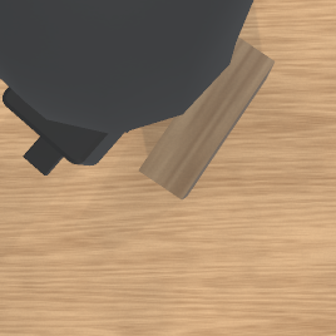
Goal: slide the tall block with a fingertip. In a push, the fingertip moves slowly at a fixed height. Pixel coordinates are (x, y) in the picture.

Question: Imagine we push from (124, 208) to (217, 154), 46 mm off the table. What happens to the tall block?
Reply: It slides, and turns counterclockwise by about 15° (seen from above).
